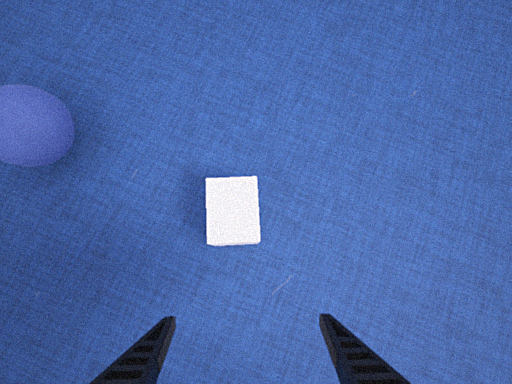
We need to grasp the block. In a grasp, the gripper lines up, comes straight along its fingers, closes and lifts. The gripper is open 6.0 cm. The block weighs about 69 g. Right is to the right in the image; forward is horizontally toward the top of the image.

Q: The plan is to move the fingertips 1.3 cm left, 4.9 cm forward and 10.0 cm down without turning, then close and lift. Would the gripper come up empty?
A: No

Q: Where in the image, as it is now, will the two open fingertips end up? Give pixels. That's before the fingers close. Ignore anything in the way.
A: [193, 225] and [269, 224]

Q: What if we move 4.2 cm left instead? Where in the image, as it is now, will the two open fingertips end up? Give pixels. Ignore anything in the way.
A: [73, 322] and [220, 319]

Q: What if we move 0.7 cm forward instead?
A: [176, 304] and [318, 301]

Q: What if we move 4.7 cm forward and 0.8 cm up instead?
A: [177, 205] and [318, 204]

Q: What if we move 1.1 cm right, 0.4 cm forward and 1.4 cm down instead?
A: [207, 306] and [335, 303]
